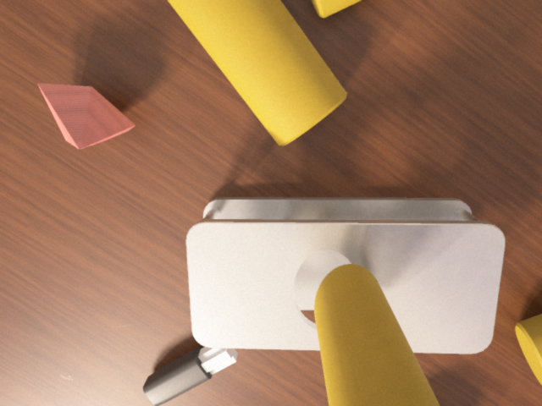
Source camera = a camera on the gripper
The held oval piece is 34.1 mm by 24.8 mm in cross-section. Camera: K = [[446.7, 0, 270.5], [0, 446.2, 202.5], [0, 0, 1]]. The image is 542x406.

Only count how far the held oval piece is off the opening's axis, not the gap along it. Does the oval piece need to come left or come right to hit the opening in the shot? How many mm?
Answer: Left, 7.1 mm
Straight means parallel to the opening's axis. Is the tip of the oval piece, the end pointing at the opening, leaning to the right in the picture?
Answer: No
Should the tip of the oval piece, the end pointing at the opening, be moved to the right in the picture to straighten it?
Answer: Yes
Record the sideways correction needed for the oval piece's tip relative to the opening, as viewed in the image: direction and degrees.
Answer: Right, 3°
